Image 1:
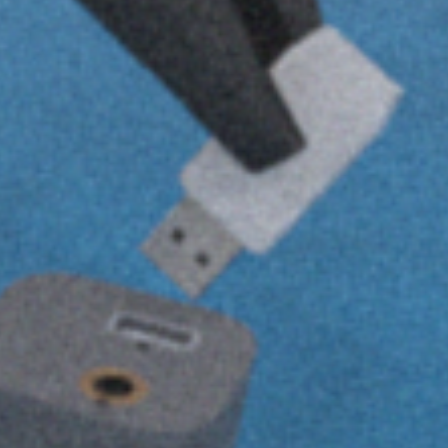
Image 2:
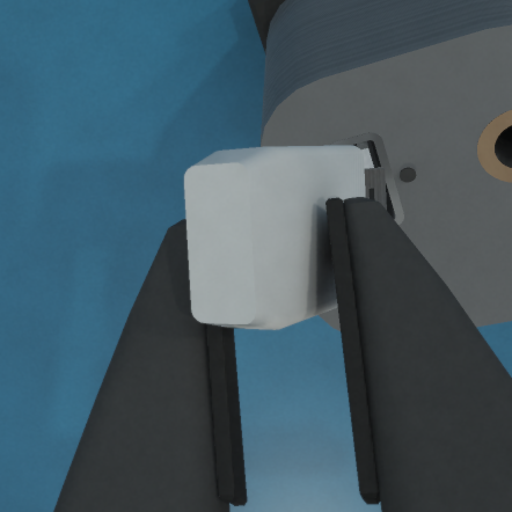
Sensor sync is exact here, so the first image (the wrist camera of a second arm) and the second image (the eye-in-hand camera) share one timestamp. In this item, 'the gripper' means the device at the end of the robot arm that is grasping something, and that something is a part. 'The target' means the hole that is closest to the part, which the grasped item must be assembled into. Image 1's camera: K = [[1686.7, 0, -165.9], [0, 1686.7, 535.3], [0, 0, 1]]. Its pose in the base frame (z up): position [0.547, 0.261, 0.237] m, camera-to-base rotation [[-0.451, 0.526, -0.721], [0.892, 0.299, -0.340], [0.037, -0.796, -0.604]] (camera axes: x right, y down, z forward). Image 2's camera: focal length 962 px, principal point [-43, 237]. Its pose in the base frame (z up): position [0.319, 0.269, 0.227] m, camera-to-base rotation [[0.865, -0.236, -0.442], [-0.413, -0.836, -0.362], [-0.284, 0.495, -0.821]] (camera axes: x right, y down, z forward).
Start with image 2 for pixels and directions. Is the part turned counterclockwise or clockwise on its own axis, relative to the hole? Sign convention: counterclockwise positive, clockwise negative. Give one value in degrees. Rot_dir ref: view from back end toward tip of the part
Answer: -7.9
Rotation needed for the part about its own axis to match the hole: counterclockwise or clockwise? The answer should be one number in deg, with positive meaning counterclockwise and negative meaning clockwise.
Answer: 7.9
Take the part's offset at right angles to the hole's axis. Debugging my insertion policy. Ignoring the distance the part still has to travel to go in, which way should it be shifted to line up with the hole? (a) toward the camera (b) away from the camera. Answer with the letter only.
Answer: b
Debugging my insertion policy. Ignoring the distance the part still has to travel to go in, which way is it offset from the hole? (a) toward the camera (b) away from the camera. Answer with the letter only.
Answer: a
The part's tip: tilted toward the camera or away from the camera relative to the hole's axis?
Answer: Away
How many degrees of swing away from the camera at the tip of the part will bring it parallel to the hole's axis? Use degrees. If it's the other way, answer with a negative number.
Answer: -27.7
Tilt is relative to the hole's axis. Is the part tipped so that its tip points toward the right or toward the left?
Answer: Its tip points toward the right.
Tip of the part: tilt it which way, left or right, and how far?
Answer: 17.9° to the left
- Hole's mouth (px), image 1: [153, 331]
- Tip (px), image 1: [169, 273]
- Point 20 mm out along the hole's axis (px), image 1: [172, 218]
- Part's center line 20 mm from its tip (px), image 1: [258, 175]
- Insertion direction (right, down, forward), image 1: [-0.04, 0.80, 0.60]
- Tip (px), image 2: [368, 216]
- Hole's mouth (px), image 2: [365, 184]
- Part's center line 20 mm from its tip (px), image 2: [308, 227]
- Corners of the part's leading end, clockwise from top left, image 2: [348, 169], [385, 167], [390, 264], [352, 264]
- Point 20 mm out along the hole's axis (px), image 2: [376, 261]
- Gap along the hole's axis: 10.8 mm
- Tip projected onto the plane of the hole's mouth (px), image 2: [363, 178]
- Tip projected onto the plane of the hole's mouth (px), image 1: [159, 333]
